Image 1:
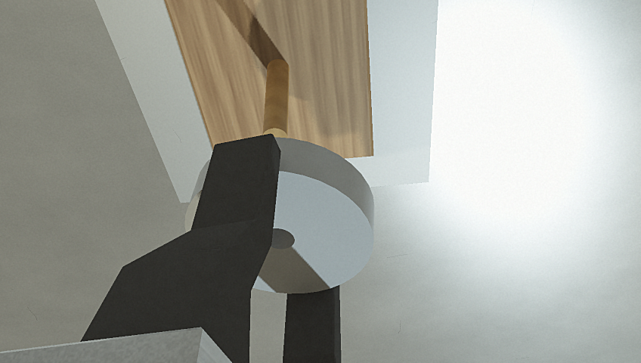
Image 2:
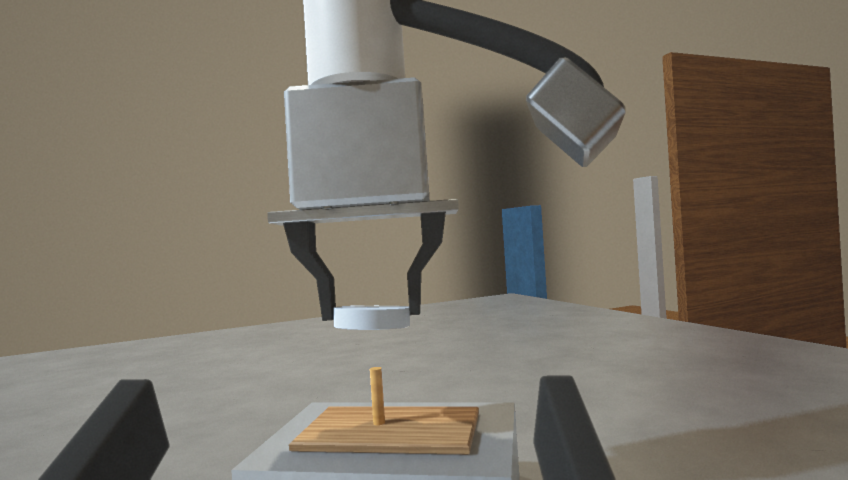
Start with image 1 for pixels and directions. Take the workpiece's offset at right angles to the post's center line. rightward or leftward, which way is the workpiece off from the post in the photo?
rightward

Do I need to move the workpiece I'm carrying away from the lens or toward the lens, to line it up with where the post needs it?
I need to move it away from the lens.

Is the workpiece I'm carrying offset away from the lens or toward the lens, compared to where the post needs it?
It's offset toward the lens.

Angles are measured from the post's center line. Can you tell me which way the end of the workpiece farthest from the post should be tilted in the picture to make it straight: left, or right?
Right

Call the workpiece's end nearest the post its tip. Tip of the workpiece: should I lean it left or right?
Left.

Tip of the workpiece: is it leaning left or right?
Right.

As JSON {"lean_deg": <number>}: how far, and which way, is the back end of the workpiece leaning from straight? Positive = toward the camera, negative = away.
{"lean_deg": 2}

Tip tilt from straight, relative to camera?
2° away from the camera.
